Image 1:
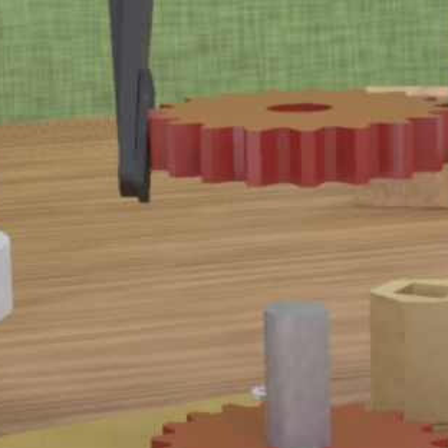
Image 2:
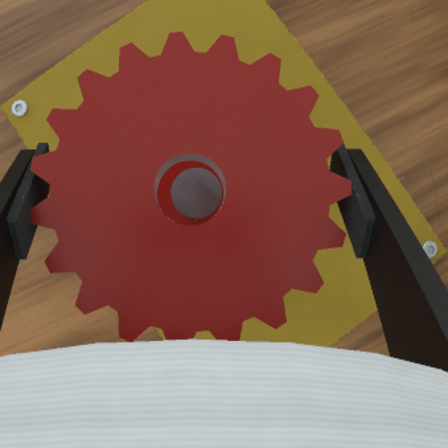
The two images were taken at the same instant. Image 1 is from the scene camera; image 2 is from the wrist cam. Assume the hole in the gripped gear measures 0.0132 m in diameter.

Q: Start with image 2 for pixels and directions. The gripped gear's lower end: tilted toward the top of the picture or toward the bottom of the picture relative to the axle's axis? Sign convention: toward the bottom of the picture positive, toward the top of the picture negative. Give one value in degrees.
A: 1

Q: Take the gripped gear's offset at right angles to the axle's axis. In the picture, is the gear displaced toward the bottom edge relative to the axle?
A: Yes

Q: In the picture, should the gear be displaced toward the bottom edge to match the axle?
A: No
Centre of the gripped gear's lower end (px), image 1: [300, 159]
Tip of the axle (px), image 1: [295, 308]
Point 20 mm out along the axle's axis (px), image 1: [293, 210]
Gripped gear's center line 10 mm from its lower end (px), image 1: [299, 110]
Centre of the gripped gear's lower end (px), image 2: [190, 193]
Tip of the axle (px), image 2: [196, 192]
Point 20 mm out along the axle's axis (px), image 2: [197, 188]
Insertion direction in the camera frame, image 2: [-0.01, 0.08, 1.00]
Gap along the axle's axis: 30.0 mm
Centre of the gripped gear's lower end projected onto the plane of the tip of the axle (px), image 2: [190, 198]
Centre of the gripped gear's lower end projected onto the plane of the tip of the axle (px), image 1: [303, 306]

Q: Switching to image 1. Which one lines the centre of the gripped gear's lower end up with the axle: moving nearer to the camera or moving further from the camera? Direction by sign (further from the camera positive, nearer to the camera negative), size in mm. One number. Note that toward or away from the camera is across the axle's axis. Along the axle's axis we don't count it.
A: -1.3

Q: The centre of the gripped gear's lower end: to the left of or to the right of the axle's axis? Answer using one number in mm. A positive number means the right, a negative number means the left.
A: 1.5

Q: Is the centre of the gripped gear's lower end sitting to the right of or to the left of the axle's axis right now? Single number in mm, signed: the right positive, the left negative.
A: 1.5
